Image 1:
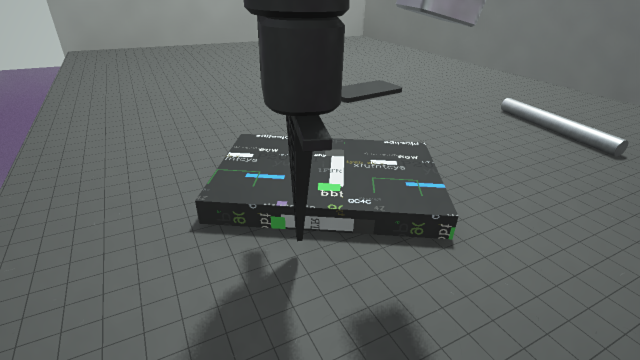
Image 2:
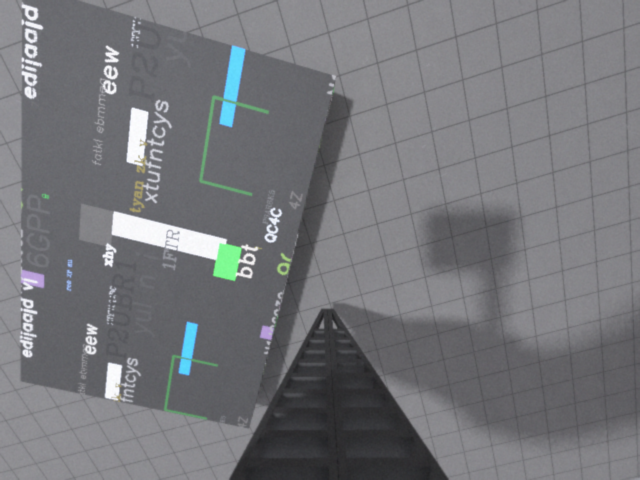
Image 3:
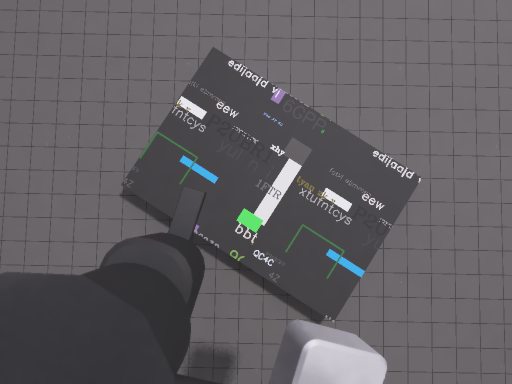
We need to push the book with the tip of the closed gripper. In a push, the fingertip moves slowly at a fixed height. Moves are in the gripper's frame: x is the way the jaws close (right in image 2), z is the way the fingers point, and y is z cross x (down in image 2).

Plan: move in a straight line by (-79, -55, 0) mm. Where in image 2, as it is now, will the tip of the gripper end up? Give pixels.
(190, 224)

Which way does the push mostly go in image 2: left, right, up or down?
left

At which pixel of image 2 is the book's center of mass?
(169, 243)

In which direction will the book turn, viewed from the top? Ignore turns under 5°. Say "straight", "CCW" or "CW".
CCW

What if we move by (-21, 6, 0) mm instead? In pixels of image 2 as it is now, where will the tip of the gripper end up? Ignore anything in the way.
(294, 320)
